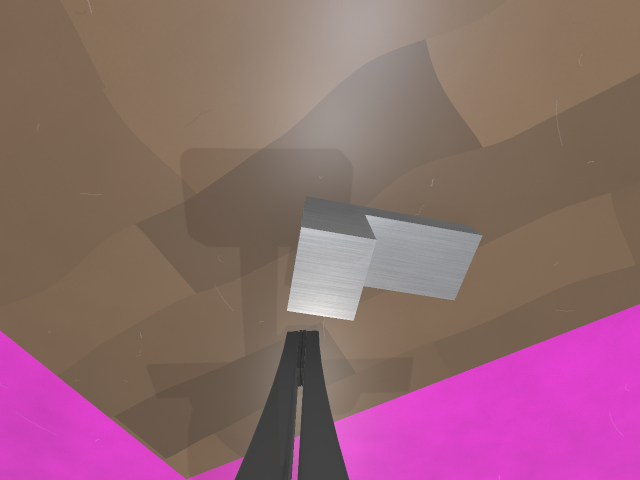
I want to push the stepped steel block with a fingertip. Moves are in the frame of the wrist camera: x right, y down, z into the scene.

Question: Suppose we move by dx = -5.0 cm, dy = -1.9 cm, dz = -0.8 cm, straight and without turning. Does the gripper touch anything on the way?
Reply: No.
